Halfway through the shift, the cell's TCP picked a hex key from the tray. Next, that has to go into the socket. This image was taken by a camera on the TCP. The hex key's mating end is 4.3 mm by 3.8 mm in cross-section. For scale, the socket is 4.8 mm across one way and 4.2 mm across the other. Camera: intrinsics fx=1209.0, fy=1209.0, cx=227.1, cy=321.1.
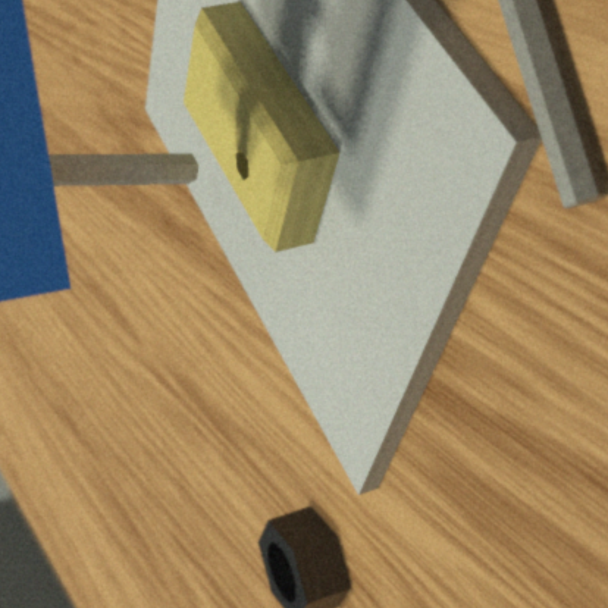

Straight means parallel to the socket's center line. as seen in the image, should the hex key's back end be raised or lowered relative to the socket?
it should be lowered.
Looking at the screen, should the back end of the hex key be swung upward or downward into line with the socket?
downward
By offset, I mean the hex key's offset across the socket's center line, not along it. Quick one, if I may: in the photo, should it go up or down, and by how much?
Down, 1.0 mm
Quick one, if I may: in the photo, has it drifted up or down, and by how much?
Up, 1.0 mm
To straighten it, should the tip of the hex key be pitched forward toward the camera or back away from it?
The tip should be pitched forward toward the camera.
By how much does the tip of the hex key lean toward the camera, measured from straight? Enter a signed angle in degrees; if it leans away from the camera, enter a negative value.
-11°
